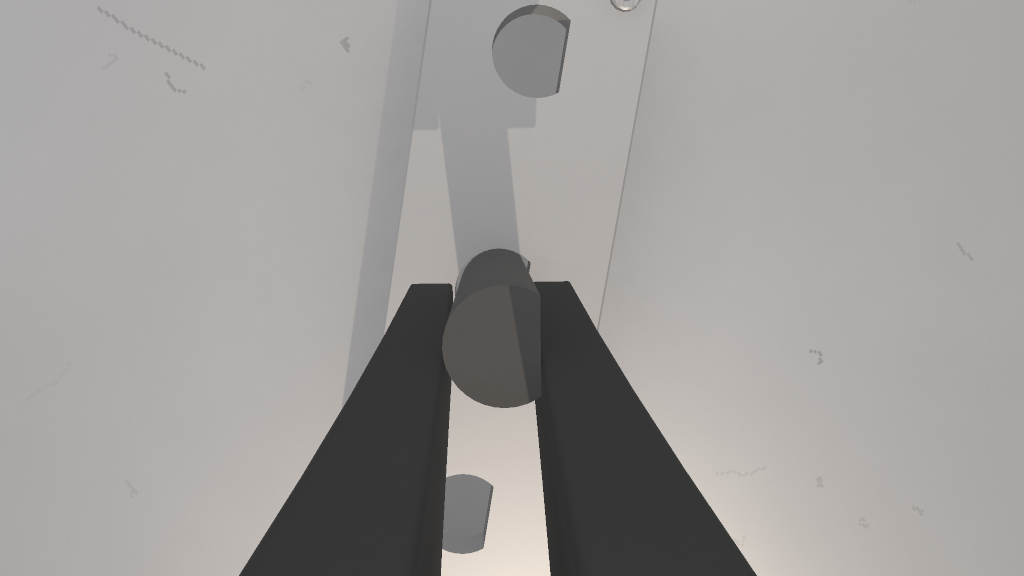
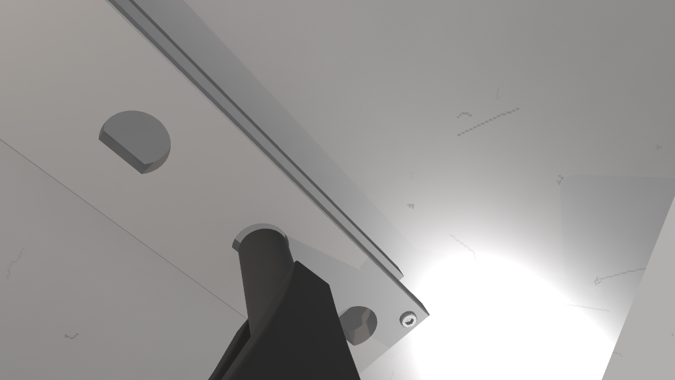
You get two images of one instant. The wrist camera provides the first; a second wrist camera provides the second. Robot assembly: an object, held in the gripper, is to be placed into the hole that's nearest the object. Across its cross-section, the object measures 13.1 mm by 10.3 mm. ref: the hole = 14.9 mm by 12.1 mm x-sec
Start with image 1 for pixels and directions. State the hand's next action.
Roll the object 10.0 deg clockwise, as seen from its rear end. Shift the object 0.9 mm down in the image. Then guide it straight in.
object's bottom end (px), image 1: [498, 286]
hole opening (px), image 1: [498, 291]
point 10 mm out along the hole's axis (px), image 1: [499, 300]
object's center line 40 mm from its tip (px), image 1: [503, 330]
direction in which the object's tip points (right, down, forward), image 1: [-0.03, -0.13, 0.99]
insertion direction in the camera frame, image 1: [-0.04, -0.13, 0.99]
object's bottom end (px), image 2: [263, 250]
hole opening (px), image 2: [260, 248]
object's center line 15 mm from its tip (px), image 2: [271, 283]
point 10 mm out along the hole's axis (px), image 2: [265, 269]
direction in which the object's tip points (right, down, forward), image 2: [-0.26, -0.40, 0.88]
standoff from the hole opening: 0.2 mm
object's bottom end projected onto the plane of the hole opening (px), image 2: [263, 250]
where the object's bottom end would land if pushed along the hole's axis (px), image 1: [498, 286]

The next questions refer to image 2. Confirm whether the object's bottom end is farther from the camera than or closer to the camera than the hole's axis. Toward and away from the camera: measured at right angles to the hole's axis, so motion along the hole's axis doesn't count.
farther

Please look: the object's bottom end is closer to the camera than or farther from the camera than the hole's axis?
farther
